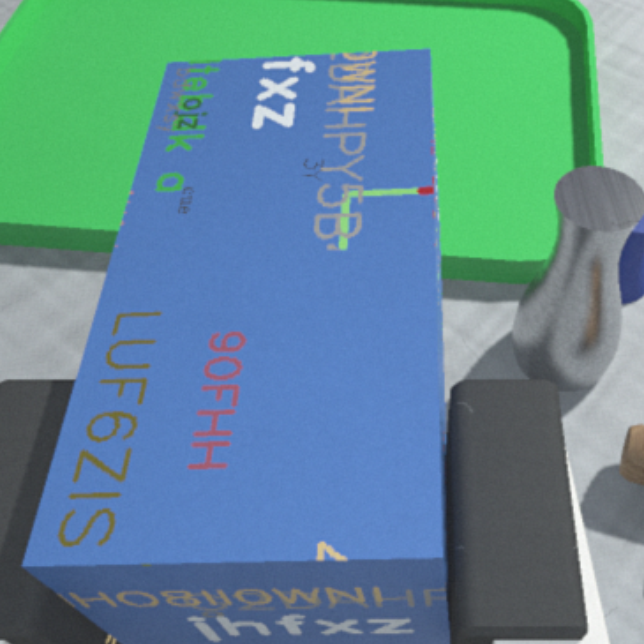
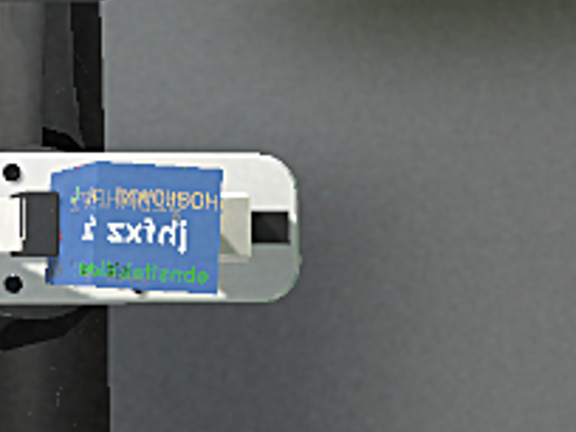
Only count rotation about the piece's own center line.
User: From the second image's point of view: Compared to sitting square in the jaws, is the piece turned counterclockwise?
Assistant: no
